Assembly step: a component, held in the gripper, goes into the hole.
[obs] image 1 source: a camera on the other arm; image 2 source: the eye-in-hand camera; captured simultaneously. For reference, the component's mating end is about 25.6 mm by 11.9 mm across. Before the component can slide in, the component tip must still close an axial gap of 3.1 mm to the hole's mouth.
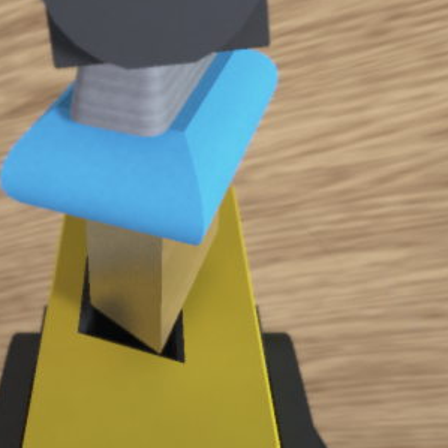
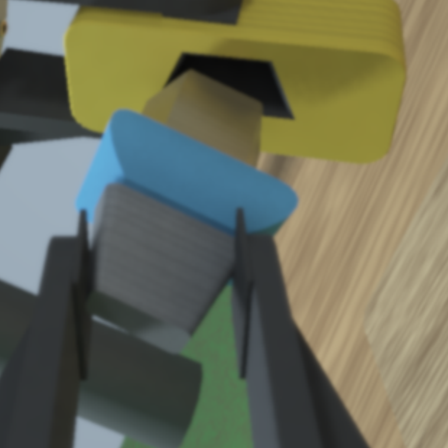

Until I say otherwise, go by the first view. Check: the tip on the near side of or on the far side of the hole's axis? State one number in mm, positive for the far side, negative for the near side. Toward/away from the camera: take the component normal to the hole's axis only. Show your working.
The first view: tip at [151, 280], hole at [131, 291]
The second view: tip at [215, 104], hole at [225, 84]
Let g be the gap along the axis, d the offset away from the first view's camera, and s the offset to the right in the first view
s ≈ 2.9 mm
In the first view it looks 1.4 mm out along the axis: 0.77 g + 0.63 d - 0.01 s = 1.4
In the second view it looks -1.1 mm across the axis (right is positive): 0.99 d + 0.14 s = -1.1
Solving: g = 3.1 mm, d = -1.5 mm
=> -1.5

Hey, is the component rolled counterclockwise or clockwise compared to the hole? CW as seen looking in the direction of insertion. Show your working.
Across its tip, its midline runs from [115, 271] to [189, 290]
Matched to the hole, that would run from [112, 280] to [191, 280]
So it's rolled about 20° clockwise
=> clockwise

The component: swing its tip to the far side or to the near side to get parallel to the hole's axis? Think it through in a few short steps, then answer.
Tip at [151, 280]
30 mm back along its center line: [152, 99]
If it were straight, that would be at [152, 89]
The difference has a component of 9.7 px to the near side
At about 3.44 px/mm, that's 9.7 / 3.44 = 2.8 mm
Its back end leans asin(2.8 / 30) = 5° that way, so its tip points to the far side
=> near side

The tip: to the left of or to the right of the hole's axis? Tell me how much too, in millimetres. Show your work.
Tip at [151, 280], hole at [131, 291]
Gap along the axis ≈ 3.1 mm
Pushed straight in, it lands at [151, 297]
Its miss has a component of 19.9 px right
Scale that way ≈ 6.86 px/mm
Offset = 19.9 / 6.86 = 2.9 mm
=> 2.9 mm right
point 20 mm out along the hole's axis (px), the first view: [130, 173]
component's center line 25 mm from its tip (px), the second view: [182, 194]
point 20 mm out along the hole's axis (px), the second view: [211, 153]
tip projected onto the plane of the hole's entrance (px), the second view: [217, 95]
